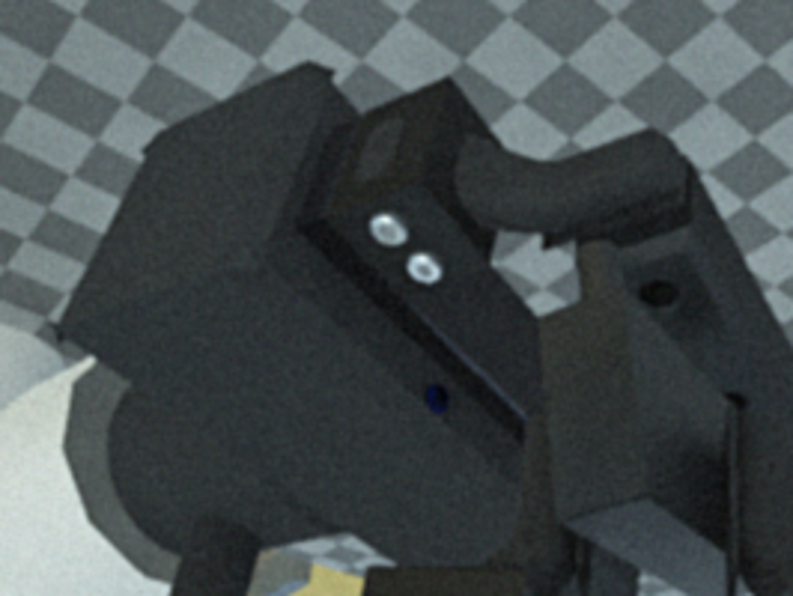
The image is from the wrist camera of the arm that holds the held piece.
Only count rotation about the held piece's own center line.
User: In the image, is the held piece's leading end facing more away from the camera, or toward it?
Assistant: Away

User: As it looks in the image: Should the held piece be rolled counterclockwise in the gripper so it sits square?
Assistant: No

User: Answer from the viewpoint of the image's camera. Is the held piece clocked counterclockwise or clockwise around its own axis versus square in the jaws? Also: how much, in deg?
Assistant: Counterclockwise, 25.2°
